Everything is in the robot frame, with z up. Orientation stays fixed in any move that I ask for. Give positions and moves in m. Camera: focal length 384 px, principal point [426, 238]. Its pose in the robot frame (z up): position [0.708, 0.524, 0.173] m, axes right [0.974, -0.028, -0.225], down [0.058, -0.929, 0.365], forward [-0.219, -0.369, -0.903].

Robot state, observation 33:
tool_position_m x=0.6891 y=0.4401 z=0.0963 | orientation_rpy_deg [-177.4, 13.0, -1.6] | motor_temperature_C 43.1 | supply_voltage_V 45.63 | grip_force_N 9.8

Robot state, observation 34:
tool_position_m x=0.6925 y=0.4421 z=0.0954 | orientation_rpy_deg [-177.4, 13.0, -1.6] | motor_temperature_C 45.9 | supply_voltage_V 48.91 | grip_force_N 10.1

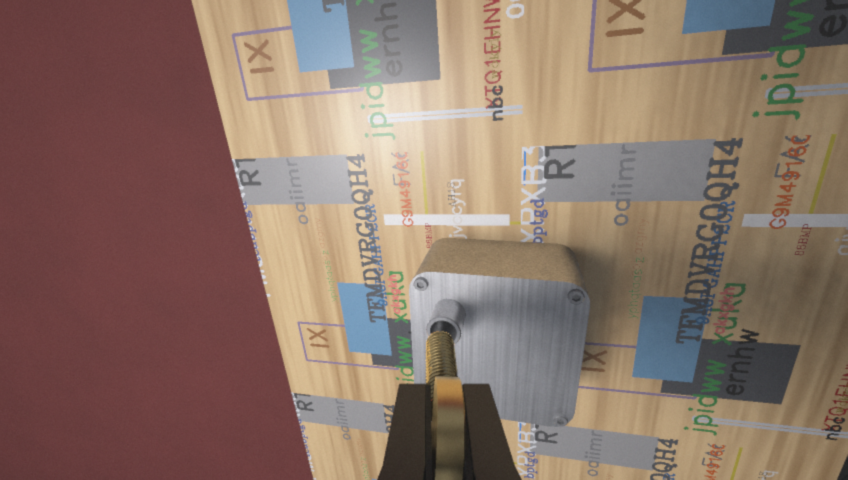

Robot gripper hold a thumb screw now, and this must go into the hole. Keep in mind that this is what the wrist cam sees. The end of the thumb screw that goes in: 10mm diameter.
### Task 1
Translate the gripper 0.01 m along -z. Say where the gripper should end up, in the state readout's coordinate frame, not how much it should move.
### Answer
x=0.6925 y=0.4421 z=0.0854
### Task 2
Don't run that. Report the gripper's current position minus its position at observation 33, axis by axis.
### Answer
x=0.0034 y=0.0020 z=-0.0009
